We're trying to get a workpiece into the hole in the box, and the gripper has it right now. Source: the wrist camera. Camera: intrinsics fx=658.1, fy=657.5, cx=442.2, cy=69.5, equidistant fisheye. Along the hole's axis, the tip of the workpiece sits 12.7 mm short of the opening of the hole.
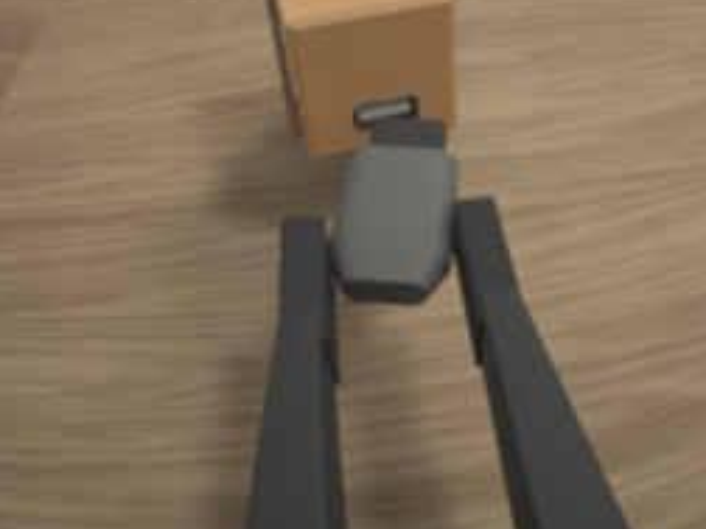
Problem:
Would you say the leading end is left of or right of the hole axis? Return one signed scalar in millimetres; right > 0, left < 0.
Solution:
3

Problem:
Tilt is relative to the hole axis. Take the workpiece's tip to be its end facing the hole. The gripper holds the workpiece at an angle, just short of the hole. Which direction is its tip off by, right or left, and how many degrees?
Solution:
Right, 21 degrees

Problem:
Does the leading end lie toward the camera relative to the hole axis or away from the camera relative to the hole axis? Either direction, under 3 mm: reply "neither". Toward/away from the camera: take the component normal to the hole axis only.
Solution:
toward

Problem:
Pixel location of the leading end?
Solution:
(410, 131)

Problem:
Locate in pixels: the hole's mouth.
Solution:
(386, 113)

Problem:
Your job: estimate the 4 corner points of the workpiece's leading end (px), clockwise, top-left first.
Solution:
(373, 115), (446, 118), (446, 145), (376, 143)

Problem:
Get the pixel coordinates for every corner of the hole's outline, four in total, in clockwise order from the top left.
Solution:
(351, 107), (418, 93), (419, 120), (355, 133)

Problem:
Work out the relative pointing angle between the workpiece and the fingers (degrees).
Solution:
12°

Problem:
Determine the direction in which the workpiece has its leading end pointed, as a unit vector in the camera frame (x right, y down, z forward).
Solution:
[0.07, -0.59, 0.80]

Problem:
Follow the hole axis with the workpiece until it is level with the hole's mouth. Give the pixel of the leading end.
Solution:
(394, 91)
